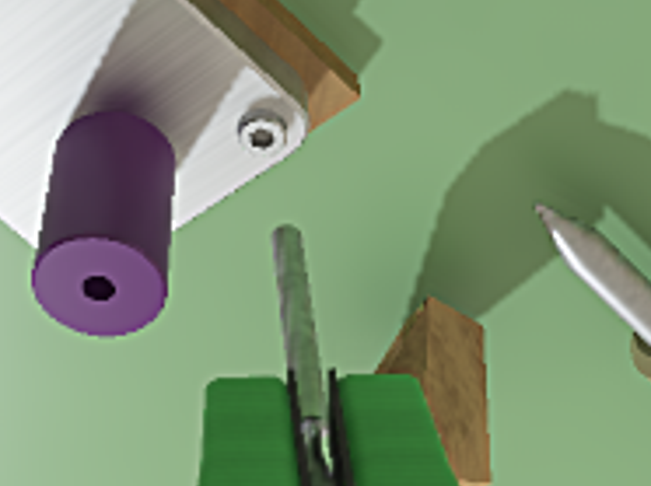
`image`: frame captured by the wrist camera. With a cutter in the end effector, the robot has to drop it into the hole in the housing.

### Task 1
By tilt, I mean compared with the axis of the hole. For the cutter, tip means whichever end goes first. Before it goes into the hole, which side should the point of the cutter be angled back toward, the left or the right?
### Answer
It should be angled back toward the right.

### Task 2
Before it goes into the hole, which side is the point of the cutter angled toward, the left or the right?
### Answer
It's angled toward the left.

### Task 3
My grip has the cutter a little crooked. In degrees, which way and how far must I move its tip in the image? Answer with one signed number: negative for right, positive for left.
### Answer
-4.0°

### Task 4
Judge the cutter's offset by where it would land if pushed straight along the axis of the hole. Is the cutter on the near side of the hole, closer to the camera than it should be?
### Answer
Yes

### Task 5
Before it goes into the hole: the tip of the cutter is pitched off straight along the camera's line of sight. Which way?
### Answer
Away from the lens

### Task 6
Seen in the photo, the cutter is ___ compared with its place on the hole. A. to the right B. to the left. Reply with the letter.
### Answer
A
